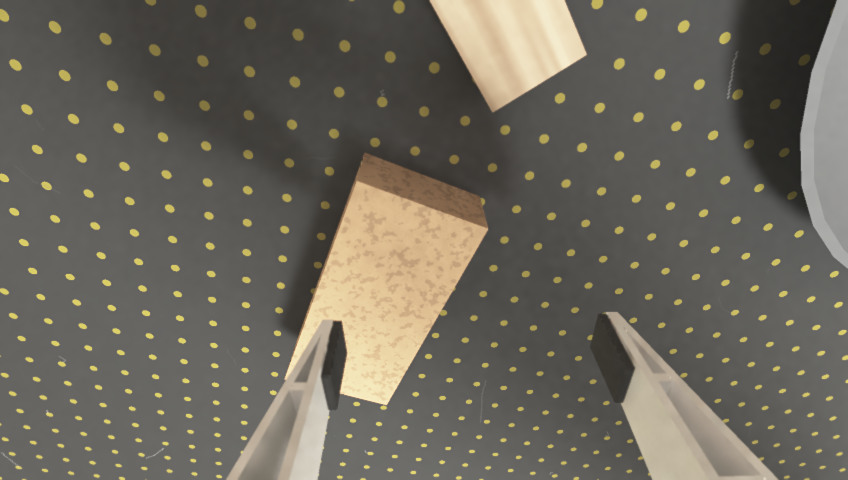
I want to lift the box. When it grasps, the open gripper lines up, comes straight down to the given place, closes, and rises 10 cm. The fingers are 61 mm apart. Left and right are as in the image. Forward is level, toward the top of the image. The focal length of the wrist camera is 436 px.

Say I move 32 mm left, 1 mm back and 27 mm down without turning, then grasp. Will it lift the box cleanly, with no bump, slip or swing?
No.
